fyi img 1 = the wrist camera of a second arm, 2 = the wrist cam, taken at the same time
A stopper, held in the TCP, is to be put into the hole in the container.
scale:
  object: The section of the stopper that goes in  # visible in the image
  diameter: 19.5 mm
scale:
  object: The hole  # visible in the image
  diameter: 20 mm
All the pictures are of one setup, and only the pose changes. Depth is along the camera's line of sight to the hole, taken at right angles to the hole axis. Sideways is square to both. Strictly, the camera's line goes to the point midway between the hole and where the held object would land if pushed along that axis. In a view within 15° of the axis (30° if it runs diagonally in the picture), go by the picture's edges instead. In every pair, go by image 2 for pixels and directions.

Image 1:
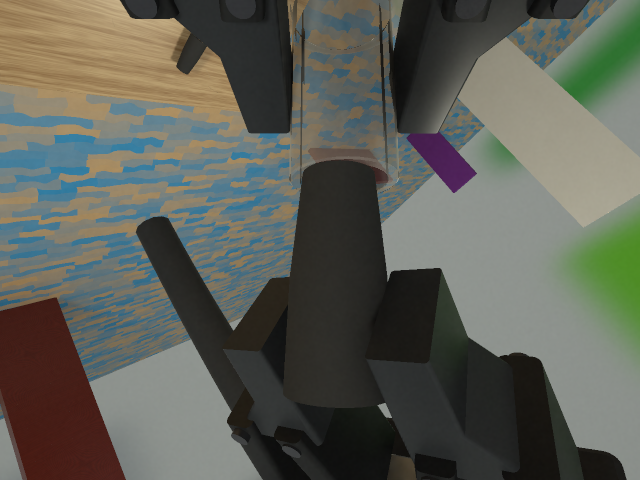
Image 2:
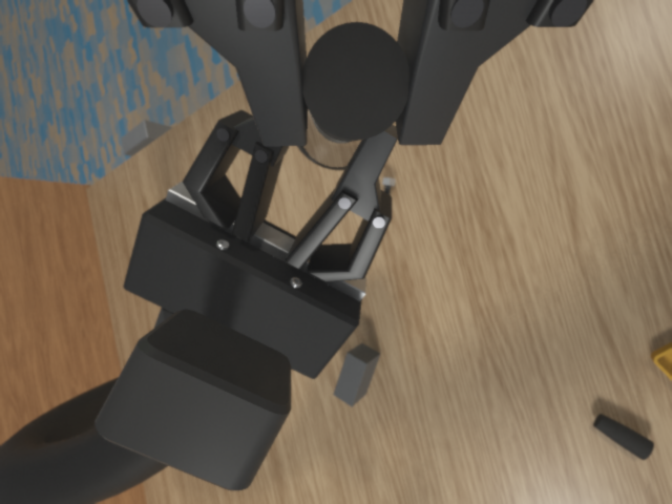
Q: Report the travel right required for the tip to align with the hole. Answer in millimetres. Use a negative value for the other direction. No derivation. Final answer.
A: 1
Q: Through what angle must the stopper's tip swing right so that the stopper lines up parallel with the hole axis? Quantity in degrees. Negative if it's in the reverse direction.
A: 1
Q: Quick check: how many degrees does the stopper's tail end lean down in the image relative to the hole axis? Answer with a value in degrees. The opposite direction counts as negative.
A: 0
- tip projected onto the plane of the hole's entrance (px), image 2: [343, 111]

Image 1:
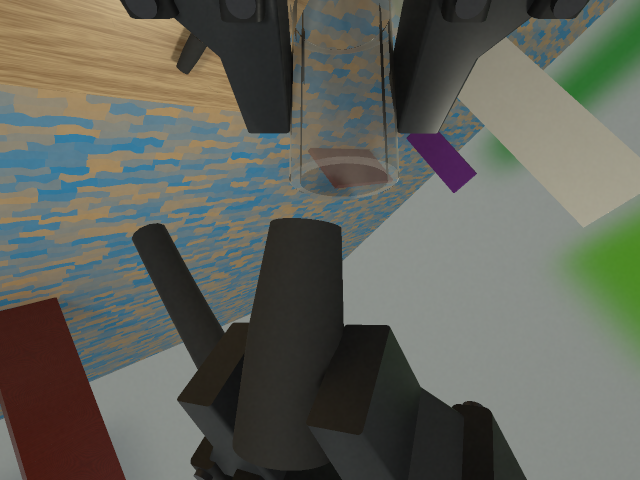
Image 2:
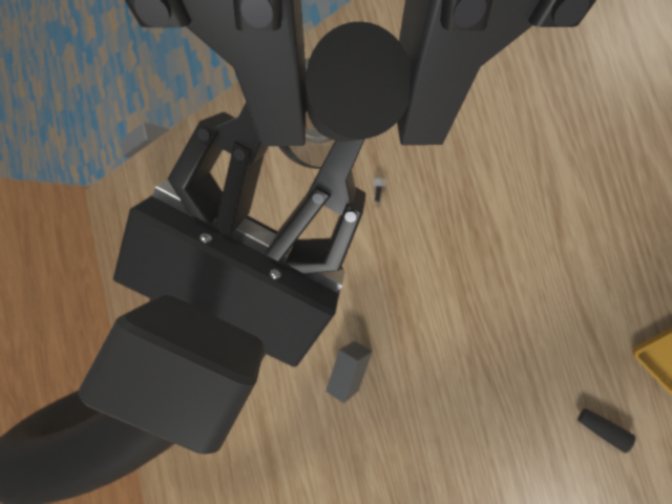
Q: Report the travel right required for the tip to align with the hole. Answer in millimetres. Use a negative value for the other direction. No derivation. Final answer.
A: -6
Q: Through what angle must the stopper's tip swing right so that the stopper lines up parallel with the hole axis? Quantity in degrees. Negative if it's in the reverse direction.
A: 6
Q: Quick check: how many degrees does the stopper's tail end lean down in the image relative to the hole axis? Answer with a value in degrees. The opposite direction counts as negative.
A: 0
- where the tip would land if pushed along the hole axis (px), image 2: [334, 116]

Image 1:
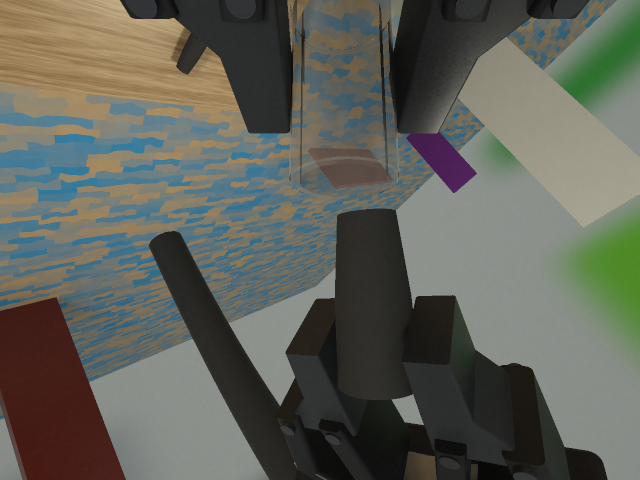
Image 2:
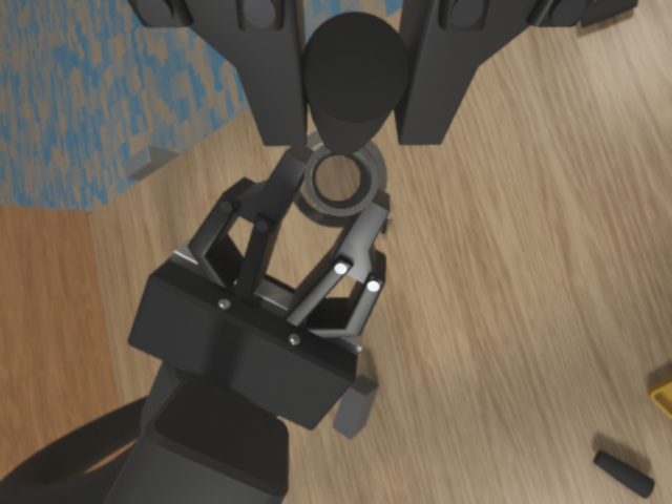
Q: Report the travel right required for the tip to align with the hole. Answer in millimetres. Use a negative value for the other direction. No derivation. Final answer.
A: -1
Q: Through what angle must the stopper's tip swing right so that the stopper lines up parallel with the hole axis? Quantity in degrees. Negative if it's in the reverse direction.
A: 0
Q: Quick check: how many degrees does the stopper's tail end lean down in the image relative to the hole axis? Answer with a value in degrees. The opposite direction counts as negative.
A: -8
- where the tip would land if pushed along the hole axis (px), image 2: [343, 131]

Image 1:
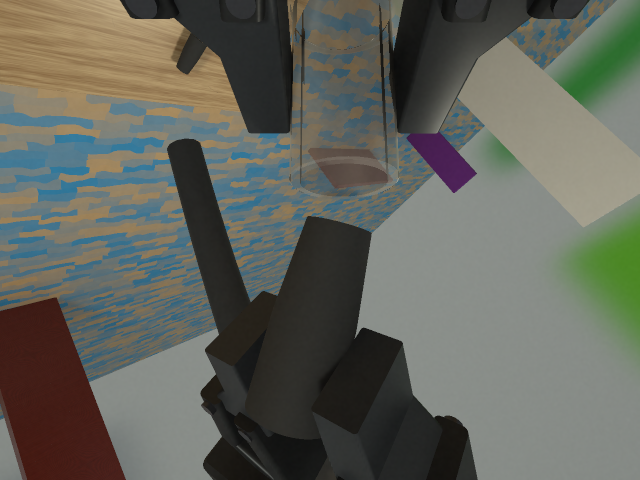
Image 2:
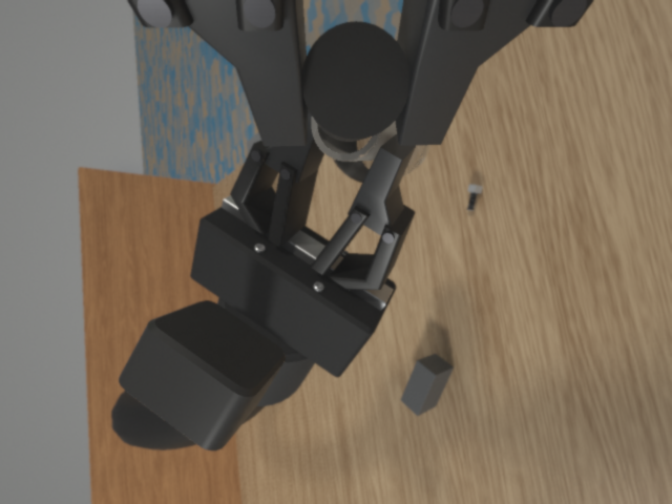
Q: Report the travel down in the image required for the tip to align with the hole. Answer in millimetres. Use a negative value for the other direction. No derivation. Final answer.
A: 3
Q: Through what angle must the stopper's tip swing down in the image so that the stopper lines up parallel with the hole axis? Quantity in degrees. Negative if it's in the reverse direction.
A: -7
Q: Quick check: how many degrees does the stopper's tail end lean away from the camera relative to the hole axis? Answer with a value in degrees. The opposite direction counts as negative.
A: -16
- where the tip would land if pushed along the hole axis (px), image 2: [352, 115]

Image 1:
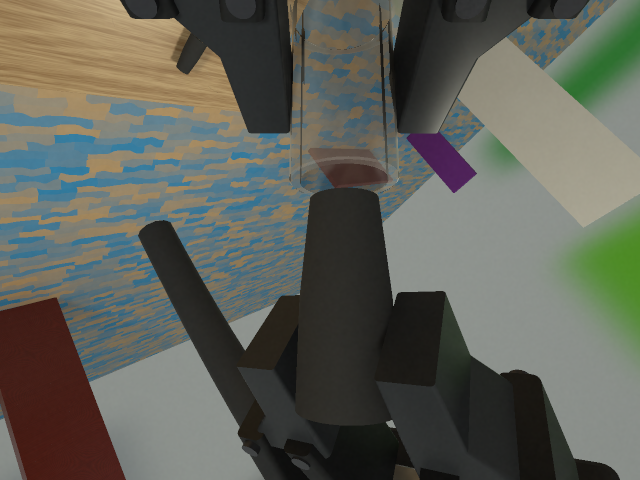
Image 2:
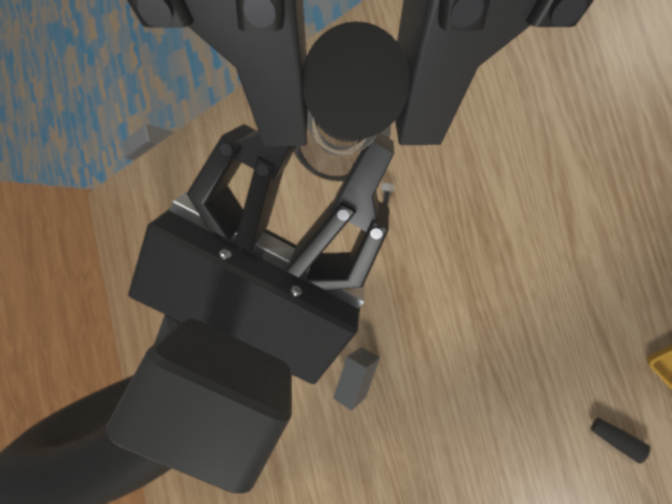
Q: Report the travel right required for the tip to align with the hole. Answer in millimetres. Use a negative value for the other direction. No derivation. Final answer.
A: 0
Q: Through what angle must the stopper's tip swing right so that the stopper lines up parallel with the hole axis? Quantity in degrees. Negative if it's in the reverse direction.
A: 0
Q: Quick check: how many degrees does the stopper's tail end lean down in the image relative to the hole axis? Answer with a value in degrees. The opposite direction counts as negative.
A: 0
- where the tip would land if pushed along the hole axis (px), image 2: [344, 114]
